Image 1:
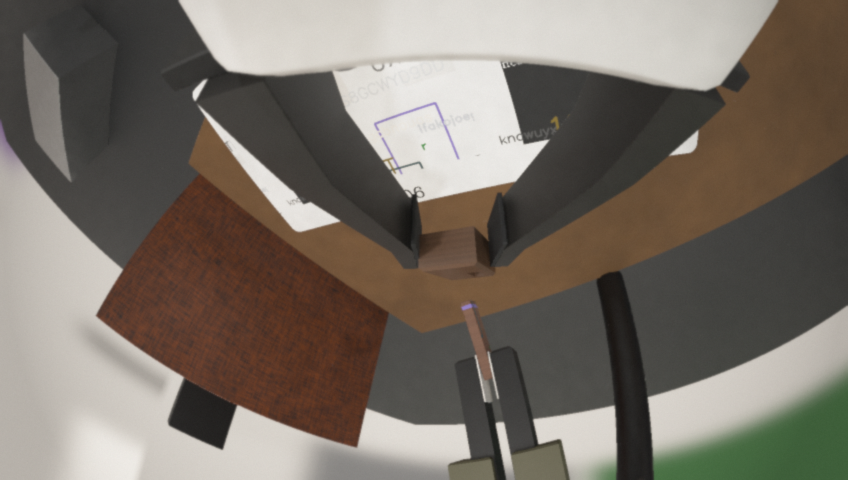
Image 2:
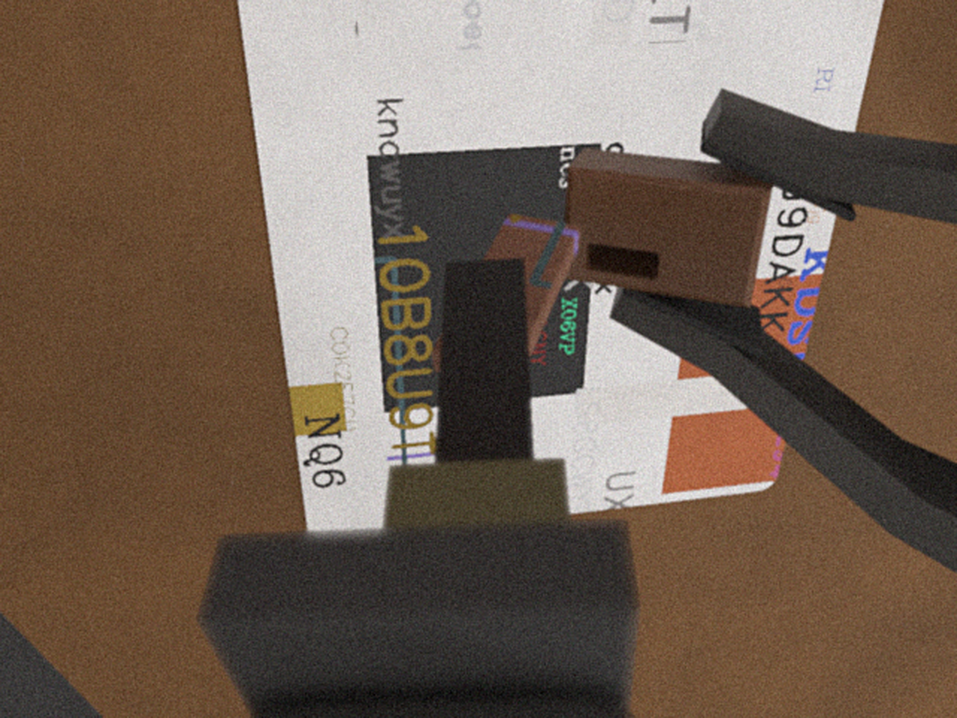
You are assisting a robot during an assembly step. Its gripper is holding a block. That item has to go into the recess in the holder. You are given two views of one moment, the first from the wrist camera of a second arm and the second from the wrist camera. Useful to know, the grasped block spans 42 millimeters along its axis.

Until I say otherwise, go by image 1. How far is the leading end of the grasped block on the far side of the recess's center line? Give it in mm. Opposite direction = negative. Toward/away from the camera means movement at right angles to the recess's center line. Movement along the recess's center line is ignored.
16
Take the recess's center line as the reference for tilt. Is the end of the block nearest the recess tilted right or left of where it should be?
left
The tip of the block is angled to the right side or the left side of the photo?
It is angled to the left side.
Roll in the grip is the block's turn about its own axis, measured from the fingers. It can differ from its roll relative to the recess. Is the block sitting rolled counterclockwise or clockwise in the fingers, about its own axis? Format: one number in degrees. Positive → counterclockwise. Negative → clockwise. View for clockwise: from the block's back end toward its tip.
-3
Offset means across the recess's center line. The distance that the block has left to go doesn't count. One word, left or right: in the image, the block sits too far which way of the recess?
left
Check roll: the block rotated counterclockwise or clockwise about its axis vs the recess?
Clockwise
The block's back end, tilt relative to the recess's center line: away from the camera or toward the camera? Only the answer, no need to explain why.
Toward
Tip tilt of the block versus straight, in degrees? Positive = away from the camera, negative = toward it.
+4°
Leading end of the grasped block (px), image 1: (468, 301)
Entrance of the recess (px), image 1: (477, 274)
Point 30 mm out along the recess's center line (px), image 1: (481, 336)
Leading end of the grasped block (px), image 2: (544, 229)
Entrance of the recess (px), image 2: (621, 261)
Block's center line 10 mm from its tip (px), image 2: (529, 258)
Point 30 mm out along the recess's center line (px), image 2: (588, 321)
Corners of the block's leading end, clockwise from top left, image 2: (508, 212), (581, 224), (579, 247), (508, 234)
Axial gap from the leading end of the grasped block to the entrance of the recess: 12 mm
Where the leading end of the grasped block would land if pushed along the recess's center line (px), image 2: (560, 210)
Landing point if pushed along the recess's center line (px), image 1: (466, 279)
